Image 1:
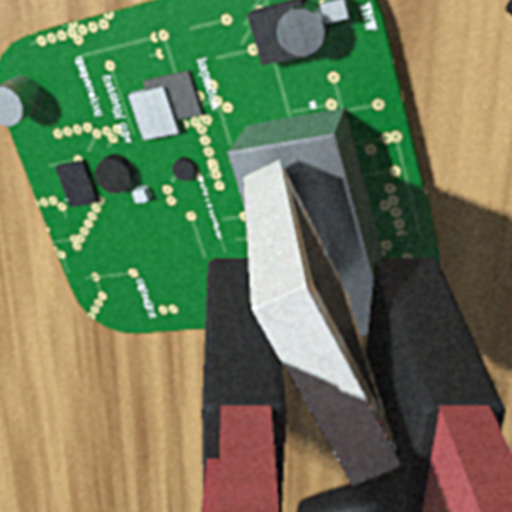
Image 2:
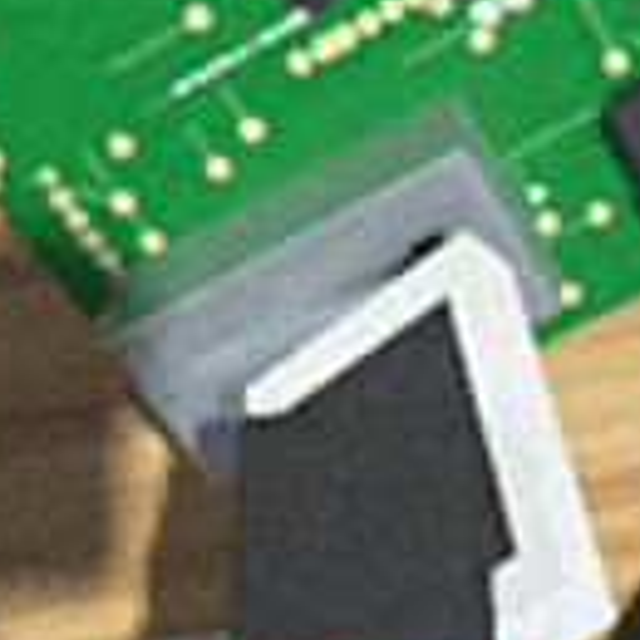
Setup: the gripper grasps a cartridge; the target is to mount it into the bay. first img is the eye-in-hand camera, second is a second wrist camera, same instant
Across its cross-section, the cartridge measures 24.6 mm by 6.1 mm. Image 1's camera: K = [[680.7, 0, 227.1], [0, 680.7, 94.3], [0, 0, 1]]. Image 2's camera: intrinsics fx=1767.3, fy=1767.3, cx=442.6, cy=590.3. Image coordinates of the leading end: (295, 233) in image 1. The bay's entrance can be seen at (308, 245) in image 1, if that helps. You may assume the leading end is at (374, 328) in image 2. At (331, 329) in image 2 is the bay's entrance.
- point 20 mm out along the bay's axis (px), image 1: (281, 319)
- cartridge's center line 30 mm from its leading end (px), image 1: (321, 349)
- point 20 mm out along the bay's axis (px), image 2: (331, 457)
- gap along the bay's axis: 4 mm
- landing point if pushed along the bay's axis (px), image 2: (374, 305)
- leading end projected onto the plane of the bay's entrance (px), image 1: (300, 221)
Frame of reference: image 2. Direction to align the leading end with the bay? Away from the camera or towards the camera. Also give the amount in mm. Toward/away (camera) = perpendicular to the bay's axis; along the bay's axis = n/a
away, 2 mm
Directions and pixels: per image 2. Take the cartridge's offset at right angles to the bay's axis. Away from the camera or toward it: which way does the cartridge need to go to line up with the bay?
away
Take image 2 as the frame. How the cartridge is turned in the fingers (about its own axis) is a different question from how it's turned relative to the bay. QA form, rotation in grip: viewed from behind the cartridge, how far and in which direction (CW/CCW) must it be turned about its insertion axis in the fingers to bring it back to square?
27° CW
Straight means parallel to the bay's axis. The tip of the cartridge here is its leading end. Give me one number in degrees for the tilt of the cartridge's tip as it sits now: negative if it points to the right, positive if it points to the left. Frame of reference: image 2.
+8°
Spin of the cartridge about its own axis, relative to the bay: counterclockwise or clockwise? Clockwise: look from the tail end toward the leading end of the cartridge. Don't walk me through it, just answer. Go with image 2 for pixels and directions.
counterclockwise
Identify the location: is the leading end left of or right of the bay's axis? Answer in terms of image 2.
right
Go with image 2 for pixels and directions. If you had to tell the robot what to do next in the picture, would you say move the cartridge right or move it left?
I'd say move it left.
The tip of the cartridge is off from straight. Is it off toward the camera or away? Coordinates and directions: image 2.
toward
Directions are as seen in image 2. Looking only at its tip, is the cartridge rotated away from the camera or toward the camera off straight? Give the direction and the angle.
Toward the camera, 15°
